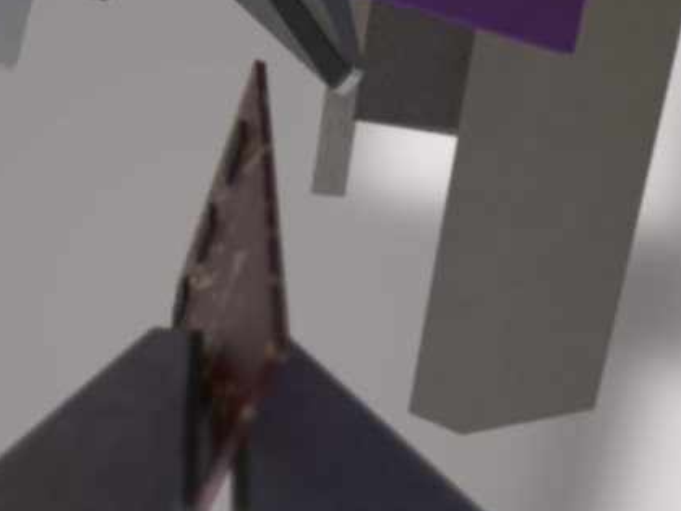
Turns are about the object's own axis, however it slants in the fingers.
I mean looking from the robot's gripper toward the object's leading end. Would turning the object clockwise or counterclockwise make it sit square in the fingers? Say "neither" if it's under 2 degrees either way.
counterclockwise
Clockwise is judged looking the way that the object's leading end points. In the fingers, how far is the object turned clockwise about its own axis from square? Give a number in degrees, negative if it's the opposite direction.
16
